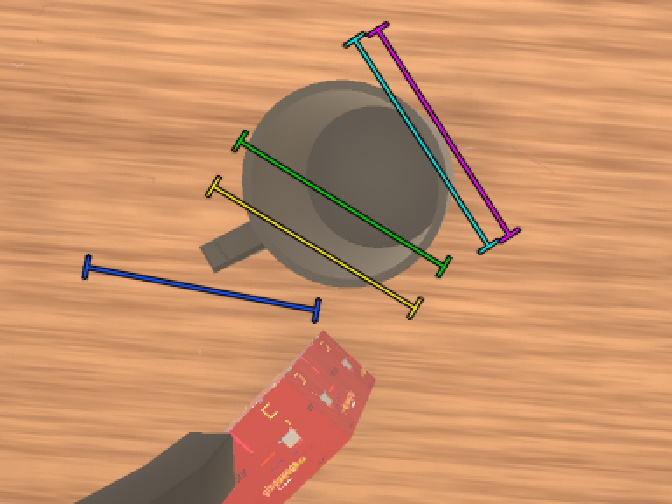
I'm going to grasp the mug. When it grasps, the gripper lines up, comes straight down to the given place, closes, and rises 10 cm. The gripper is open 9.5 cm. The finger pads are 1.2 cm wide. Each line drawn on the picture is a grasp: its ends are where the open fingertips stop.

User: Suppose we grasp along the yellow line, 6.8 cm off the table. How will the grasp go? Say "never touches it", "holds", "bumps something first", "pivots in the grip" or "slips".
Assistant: holds
